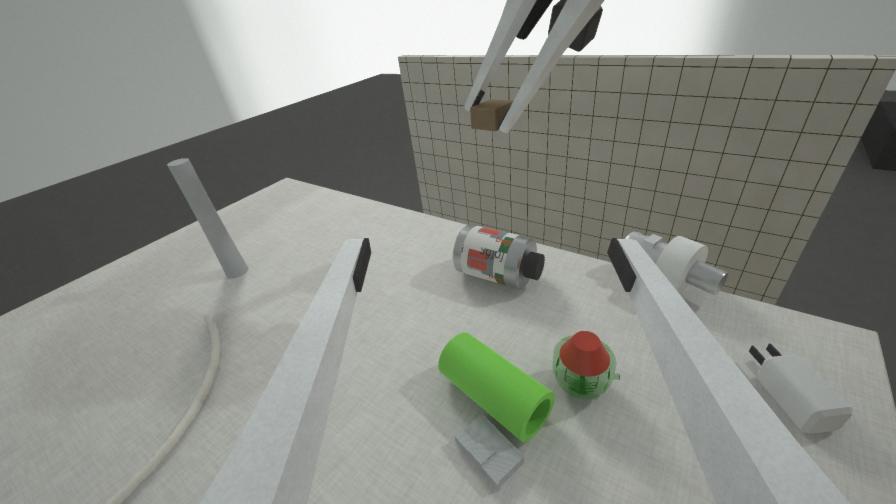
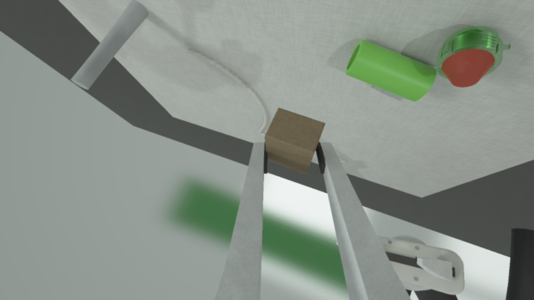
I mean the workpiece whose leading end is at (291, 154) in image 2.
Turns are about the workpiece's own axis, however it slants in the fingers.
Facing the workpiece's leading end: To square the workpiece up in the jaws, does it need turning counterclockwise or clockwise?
Clockwise
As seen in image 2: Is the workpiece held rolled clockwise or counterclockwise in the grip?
Clockwise
